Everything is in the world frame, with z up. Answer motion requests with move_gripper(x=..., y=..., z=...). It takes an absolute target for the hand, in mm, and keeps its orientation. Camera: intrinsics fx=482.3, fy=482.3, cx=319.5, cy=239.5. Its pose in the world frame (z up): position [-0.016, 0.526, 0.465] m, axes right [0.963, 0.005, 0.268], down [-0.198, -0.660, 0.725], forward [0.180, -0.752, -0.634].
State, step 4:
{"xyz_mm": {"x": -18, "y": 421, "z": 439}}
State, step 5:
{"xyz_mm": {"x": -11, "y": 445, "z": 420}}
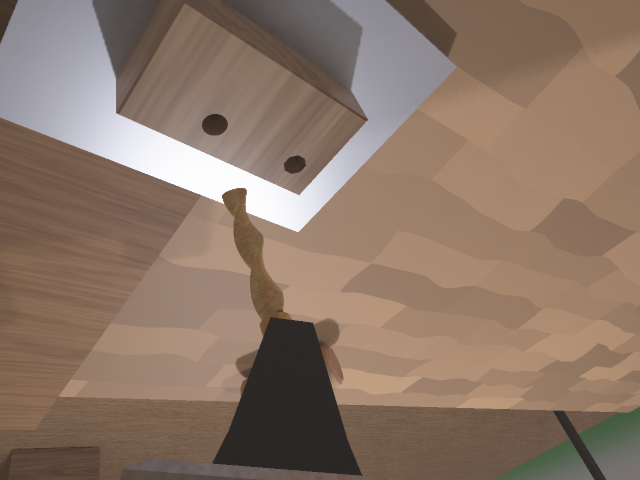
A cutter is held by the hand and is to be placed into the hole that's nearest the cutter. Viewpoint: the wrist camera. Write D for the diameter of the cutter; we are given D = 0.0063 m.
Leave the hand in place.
move_gripper(x=-11, y=445, z=420)

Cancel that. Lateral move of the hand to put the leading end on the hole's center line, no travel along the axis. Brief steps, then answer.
Now at {"x": -11, "y": 445, "z": 420}
Move by {"x": -1, "y": 0, "z": 0}
x: -11 - 1 = -12
y: 445 + 0 = 445
z: 420 + 0 = 420
So: move_gripper(x=-12, y=445, z=420)

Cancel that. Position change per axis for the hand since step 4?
{"x": 7, "y": 24, "z": -19}
